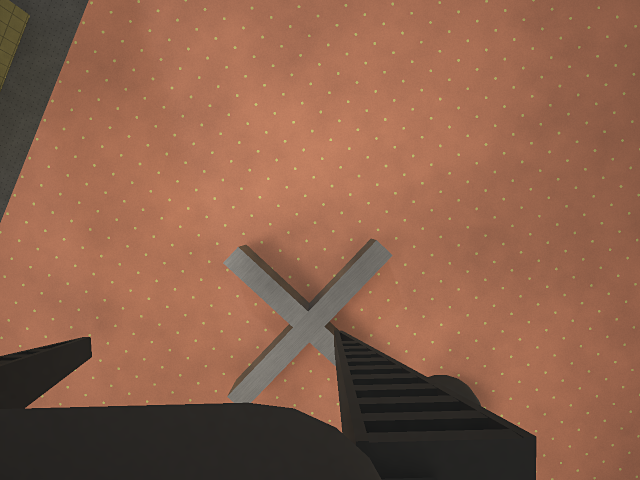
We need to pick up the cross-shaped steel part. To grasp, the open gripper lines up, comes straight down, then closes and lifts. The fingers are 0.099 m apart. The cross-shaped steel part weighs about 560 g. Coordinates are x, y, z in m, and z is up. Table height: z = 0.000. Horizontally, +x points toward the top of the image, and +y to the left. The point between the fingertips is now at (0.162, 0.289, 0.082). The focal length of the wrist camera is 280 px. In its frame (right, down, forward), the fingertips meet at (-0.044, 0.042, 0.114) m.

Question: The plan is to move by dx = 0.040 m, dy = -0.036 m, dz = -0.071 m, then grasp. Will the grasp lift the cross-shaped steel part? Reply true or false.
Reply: false
